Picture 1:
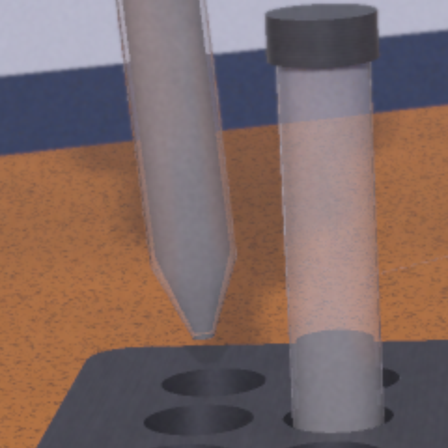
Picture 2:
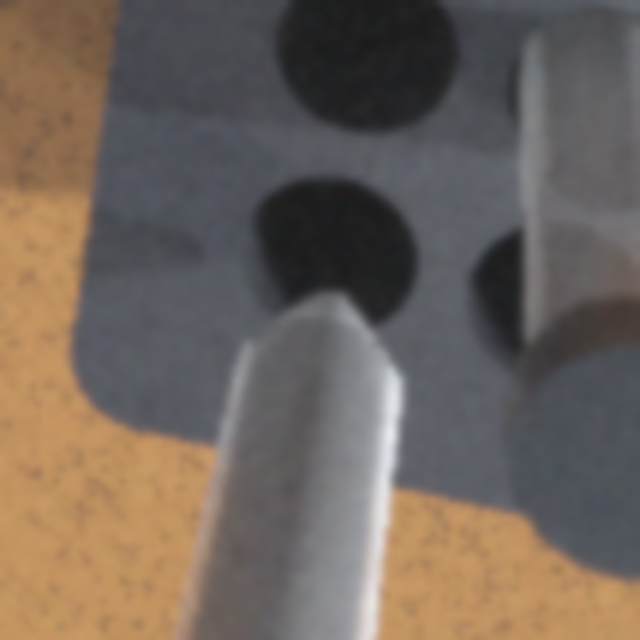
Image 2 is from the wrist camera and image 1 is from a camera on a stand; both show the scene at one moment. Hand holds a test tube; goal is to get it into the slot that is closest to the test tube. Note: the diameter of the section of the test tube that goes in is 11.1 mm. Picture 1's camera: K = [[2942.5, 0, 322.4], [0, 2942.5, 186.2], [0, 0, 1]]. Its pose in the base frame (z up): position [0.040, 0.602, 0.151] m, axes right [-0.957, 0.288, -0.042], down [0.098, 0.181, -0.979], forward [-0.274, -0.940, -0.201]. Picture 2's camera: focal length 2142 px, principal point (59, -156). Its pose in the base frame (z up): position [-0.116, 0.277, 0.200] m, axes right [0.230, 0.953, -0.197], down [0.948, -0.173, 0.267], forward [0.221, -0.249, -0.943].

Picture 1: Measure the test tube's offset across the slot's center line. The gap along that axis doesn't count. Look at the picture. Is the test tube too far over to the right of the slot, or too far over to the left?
left
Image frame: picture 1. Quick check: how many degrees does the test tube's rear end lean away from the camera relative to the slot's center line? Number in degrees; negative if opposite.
1
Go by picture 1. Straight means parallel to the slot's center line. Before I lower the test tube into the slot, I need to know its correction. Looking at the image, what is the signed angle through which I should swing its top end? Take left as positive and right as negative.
-4°
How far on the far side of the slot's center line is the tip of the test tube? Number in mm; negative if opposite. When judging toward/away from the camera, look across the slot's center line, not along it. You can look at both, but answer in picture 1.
-0.5
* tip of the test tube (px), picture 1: (203, 337)
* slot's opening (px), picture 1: (213, 382)
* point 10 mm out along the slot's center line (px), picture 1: (209, 305)
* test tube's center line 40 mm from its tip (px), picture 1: (163, 25)
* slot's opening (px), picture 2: (329, 257)
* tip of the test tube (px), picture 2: (329, 308)
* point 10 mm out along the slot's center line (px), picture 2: (318, 320)
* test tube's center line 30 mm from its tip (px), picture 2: (284, 576)
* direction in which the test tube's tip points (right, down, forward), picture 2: [0.21, -0.34, 0.92]
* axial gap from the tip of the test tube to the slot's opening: 6.1 mm
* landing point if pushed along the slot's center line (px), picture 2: (336, 270)
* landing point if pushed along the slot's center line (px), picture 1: (205, 383)
